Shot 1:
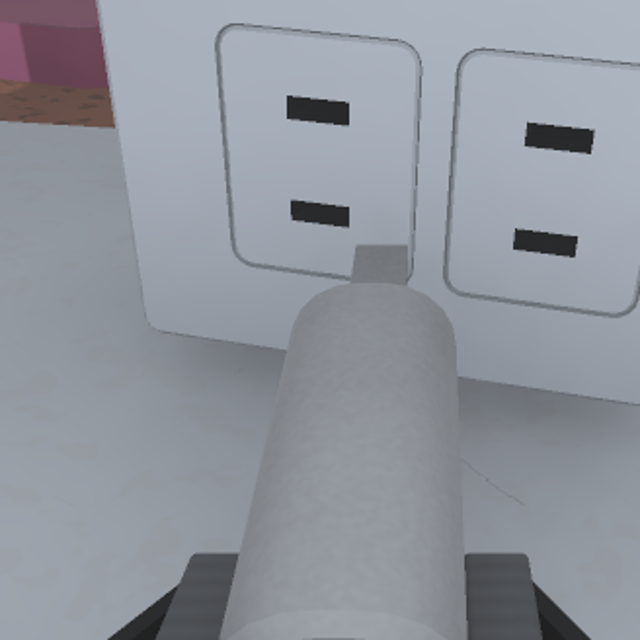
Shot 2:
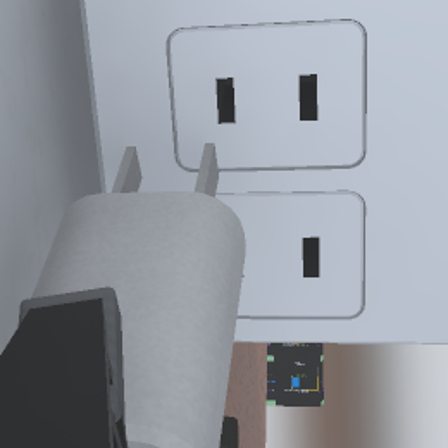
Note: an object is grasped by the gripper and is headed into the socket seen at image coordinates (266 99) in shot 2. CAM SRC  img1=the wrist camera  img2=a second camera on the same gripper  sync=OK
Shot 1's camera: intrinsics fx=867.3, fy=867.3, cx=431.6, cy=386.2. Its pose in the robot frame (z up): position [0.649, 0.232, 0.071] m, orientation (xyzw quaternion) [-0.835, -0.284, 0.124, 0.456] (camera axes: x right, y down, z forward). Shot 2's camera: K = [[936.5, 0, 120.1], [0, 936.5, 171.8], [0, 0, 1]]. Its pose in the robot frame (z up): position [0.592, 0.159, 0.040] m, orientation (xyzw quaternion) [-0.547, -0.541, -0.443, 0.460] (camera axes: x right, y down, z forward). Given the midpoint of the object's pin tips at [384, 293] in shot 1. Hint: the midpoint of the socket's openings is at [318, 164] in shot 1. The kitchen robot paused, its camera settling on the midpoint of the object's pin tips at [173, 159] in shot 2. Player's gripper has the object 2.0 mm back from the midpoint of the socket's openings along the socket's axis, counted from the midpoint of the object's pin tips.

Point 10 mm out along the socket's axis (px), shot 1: [291, 193]
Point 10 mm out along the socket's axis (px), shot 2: [265, 122]
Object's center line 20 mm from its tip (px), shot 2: [152, 239]
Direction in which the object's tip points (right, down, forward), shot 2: [0.19, -0.58, 0.79]
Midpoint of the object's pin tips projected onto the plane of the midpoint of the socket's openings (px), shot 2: [174, 154]
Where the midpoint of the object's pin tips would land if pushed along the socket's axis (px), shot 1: [387, 286]

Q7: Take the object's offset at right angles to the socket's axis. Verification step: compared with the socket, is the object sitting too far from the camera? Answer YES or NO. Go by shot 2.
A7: YES

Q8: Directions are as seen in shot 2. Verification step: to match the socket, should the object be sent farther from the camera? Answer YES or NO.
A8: NO

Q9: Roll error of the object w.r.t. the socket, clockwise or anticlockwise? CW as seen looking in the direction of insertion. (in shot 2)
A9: Anticlockwise

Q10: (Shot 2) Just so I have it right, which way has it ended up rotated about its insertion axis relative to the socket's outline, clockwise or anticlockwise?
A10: Anticlockwise

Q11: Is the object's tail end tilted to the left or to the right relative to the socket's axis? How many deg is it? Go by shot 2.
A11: Left, 0.8 degrees

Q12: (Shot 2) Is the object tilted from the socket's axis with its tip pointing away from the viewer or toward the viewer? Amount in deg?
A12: Toward, 12.1 degrees

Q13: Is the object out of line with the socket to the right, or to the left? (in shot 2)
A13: left

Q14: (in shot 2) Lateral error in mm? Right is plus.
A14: -12.8 mm

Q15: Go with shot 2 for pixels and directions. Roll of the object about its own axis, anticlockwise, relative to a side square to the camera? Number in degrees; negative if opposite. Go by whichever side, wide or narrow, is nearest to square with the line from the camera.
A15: 20.4

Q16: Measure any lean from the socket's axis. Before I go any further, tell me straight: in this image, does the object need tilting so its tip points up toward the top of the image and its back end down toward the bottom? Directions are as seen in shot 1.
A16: No

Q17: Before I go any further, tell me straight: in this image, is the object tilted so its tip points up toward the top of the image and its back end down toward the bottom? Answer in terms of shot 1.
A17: Yes
